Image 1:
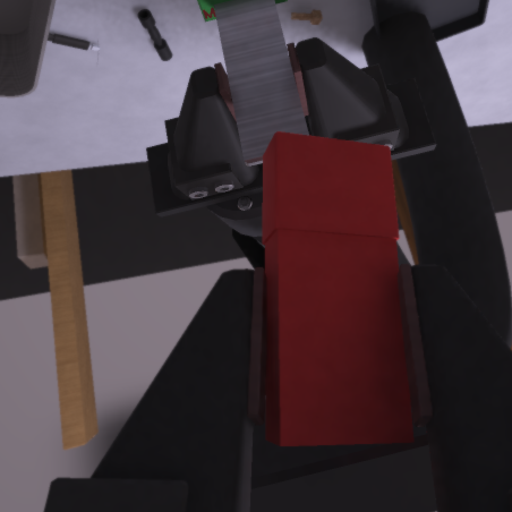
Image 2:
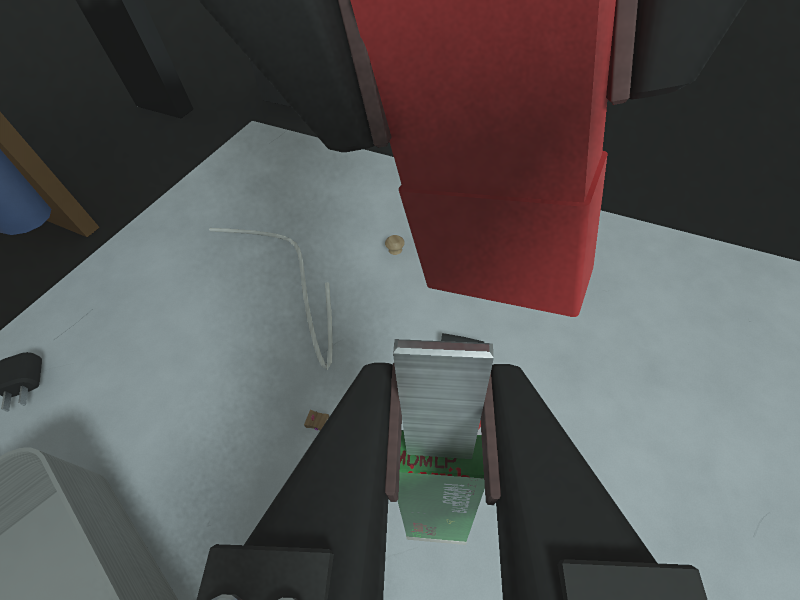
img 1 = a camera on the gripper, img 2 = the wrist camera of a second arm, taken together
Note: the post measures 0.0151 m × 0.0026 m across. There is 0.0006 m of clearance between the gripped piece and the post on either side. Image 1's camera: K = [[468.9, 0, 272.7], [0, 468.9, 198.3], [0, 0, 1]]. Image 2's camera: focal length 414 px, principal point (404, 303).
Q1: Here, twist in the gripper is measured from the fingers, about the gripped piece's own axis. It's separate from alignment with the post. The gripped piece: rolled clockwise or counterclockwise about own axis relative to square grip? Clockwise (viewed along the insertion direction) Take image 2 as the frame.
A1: Clockwise
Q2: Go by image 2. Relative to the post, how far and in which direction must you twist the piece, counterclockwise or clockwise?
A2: Twist it 22° counterclockwise.
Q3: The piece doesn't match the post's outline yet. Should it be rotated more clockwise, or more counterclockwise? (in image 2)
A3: It should be rotated more counterclockwise.
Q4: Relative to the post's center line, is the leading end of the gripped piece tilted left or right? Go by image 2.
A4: Right
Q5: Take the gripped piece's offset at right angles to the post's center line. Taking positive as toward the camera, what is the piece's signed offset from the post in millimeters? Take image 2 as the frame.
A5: -10.5 mm
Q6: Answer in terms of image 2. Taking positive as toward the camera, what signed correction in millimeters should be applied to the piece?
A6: +10.5 mm
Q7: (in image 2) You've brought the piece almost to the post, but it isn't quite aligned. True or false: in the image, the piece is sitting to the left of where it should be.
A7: False
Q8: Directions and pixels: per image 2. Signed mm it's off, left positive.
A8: -8.1 mm
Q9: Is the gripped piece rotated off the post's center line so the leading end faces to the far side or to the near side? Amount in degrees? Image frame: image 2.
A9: 0 degrees
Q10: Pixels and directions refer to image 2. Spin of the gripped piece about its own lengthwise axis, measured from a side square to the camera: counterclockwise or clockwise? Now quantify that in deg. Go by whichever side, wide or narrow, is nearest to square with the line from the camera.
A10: Clockwise, 22 degrees
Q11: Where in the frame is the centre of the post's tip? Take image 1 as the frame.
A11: (279, 157)
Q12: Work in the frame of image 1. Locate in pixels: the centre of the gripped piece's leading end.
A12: (325, 150)
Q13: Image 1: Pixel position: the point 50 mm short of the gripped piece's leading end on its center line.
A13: (338, 435)
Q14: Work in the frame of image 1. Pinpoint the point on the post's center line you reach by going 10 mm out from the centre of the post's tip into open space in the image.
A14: (288, 199)
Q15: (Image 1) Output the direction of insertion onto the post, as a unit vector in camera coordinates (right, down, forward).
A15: [-0.20, -0.91, 0.36]
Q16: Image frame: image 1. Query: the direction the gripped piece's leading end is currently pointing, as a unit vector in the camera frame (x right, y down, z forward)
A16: [0.00, -0.93, 0.37]
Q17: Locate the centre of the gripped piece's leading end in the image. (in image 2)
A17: (506, 277)
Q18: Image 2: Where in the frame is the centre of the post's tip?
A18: (443, 346)
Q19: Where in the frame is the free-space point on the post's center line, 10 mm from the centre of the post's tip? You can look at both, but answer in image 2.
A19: (444, 304)
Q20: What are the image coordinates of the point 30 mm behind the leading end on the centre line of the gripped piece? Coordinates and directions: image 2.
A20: (487, 71)
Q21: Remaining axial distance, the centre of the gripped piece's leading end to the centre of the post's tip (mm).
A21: 5.3 mm
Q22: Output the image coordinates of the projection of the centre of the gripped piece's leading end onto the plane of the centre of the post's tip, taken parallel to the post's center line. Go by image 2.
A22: (502, 299)
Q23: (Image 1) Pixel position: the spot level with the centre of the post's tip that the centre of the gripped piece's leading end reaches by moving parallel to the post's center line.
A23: (319, 127)
